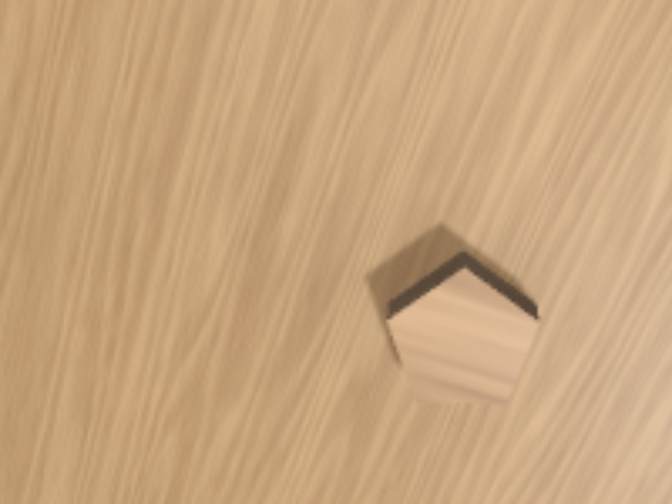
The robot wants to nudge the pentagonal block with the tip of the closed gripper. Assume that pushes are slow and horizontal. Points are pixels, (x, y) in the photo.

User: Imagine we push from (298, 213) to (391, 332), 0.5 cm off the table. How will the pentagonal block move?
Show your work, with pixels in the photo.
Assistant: In the photo, it goes mostly down.
The center of mass is at (462, 335).
The push's line passes left of the center of mass.
Pushing down, left of the center of mass, turns it counterclockwise.
Answer: It slides, and turns counterclockwise by about 25° (seen from above).
